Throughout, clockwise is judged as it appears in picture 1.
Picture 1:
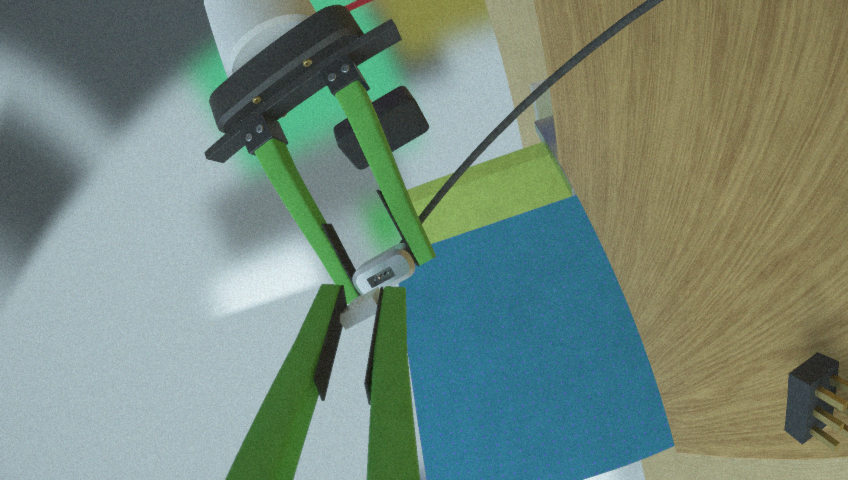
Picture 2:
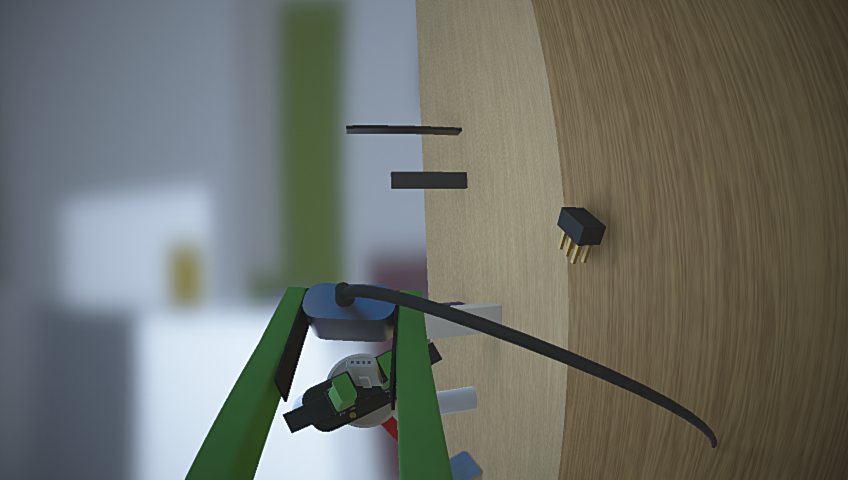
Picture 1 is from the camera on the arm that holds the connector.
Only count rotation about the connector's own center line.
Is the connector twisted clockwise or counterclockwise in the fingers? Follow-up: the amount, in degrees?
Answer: 31° counterclockwise
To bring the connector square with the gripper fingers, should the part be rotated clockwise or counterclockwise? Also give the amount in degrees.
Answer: 31° clockwise
